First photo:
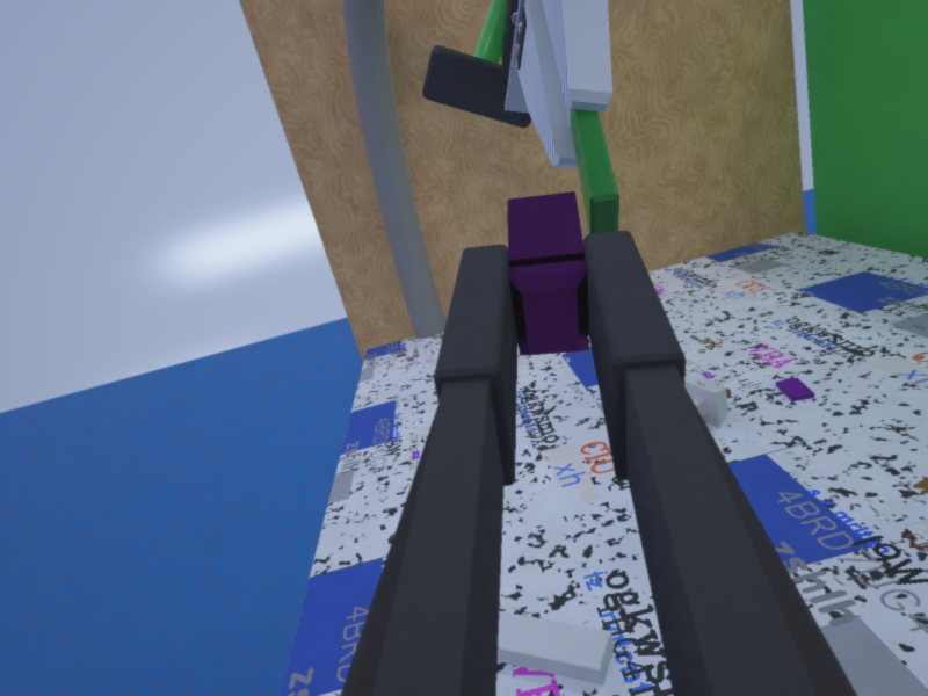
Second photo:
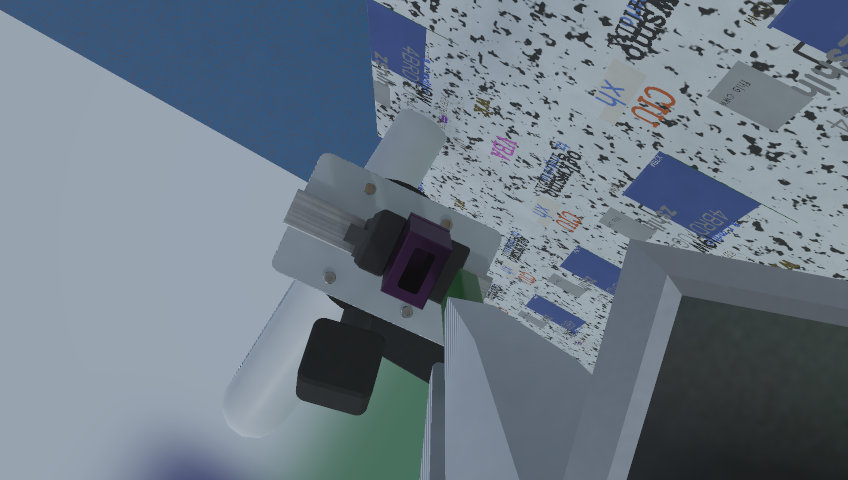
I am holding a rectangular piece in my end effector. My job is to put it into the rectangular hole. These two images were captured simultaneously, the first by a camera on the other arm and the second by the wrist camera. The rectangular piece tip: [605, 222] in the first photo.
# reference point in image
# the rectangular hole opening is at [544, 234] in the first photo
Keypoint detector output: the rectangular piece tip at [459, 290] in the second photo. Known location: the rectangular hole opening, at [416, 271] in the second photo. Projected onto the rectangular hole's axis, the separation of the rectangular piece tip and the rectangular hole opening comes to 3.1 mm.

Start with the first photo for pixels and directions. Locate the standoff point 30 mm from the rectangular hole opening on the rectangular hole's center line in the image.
[537, 155]
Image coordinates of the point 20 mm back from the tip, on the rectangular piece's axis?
[593, 168]
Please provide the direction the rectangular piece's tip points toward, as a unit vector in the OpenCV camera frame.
[-0.04, 0.73, -0.68]
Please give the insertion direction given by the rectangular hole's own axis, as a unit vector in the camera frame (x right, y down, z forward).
[-0.04, 0.73, -0.68]
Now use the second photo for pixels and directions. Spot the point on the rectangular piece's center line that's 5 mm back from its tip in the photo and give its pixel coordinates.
[460, 296]
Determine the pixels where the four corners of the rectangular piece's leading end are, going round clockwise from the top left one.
[460, 270], [474, 276], [457, 309], [443, 303]
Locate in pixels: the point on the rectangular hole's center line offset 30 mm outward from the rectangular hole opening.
[415, 310]
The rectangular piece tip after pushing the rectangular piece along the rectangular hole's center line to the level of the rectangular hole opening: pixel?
[458, 286]
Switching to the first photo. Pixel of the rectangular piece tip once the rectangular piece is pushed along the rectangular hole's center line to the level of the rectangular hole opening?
[607, 232]
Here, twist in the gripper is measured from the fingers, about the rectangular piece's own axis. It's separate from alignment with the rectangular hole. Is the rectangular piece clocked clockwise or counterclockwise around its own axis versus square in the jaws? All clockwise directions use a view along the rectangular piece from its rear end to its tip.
clockwise
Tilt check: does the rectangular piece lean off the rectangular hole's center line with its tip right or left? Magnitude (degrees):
0 deg
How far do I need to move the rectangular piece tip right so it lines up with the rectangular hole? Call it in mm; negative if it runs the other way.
-12
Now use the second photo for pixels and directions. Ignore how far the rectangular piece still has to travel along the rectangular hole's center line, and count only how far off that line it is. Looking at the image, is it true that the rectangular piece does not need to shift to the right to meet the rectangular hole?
Yes
